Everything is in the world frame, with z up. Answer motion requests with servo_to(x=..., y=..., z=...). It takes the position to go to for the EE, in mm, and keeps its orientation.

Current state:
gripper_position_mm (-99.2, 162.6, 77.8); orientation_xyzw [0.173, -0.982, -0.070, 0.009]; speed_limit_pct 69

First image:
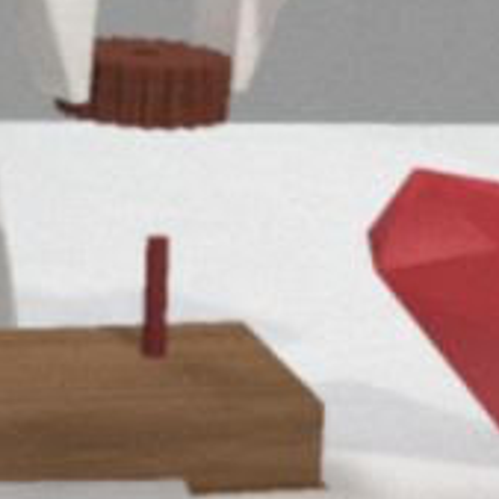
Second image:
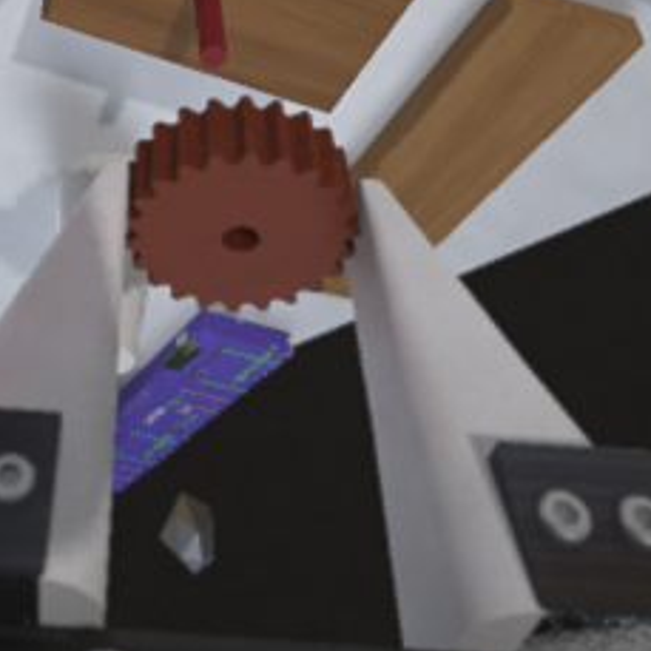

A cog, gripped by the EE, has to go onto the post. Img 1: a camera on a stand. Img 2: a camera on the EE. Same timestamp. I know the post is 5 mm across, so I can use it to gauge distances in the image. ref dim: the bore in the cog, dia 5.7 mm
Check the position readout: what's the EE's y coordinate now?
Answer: 162.6
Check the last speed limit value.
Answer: 69%
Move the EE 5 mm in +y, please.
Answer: servo_to(x=-99.2, y=167.6, z=77.8)
